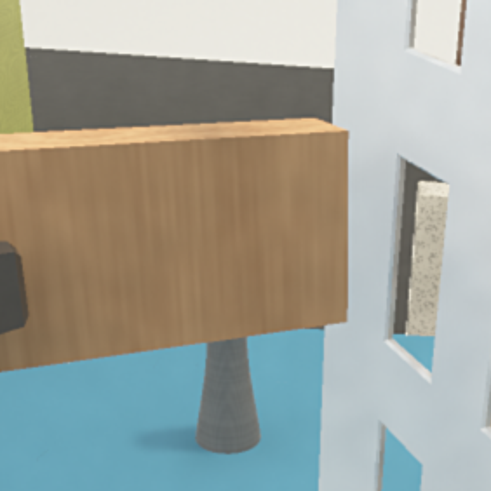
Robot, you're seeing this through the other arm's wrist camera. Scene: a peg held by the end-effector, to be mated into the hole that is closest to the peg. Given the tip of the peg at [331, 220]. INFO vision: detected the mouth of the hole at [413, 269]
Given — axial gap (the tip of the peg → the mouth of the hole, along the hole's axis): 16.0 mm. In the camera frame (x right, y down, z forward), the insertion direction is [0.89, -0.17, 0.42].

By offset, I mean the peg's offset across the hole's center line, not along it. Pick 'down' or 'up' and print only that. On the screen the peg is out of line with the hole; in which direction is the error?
up

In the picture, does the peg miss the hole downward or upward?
It misses upward in the picture.

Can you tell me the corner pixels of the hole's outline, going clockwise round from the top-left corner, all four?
[398, 157], [447, 186], [429, 379], [385, 339]

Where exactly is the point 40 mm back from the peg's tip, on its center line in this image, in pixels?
[72, 246]

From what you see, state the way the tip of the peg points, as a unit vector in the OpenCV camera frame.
[0.89, -0.17, 0.42]

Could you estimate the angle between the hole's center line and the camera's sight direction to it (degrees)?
62°

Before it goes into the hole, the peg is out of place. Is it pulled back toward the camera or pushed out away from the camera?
Pulled back

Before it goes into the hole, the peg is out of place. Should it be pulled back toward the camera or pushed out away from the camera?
Pushed out

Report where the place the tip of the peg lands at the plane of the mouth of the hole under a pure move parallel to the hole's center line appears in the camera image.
[420, 212]

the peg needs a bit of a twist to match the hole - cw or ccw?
cw

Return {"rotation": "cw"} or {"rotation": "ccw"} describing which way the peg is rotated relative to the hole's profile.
{"rotation": "ccw"}
